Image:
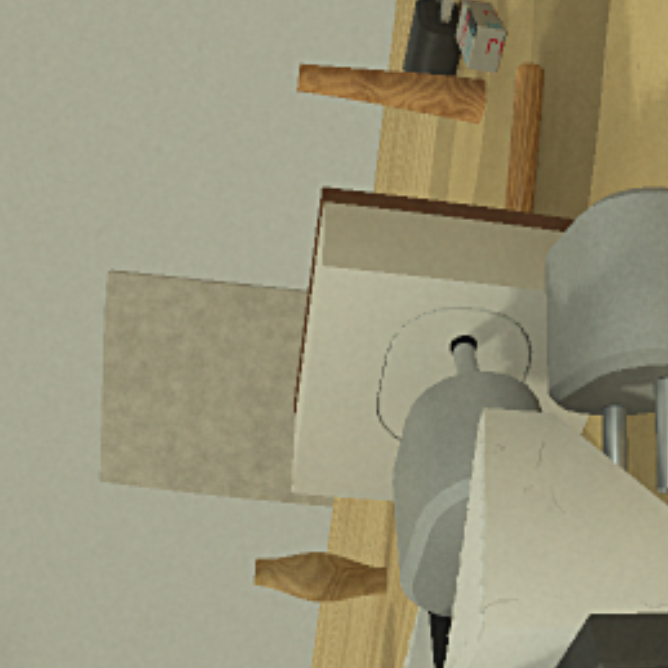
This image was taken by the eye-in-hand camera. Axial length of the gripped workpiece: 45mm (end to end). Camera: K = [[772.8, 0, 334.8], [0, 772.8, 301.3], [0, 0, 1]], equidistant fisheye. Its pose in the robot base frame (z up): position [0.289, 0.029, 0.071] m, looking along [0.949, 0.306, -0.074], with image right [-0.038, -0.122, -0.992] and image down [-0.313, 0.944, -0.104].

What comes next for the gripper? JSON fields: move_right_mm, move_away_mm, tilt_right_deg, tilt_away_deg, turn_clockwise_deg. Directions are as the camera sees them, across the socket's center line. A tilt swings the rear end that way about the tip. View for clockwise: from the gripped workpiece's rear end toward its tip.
{"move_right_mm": 0.2, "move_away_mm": 0.0, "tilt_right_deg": 0, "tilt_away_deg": 0, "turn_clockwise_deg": 0}
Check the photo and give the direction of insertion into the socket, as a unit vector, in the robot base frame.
[0.97, -0.26, 0.00]
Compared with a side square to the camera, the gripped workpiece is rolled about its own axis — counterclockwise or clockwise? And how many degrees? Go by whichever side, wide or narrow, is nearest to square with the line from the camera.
Clockwise, 21°
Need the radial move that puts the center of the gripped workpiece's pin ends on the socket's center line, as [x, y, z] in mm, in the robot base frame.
[0.0, -0.1, -0.2]
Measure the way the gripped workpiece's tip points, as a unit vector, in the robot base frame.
[0.97, -0.25, 0.00]
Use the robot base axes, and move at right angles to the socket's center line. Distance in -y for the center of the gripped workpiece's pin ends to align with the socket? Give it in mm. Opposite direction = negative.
0
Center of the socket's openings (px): (453, 383)
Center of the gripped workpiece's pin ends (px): (453, 387)
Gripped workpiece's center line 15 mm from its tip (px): (462, 436)
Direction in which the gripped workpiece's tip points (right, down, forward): [0.00, -0.54, 0.84]
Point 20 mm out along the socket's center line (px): (466, 449)
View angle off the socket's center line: 40°
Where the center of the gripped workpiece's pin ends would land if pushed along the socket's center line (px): (452, 383)
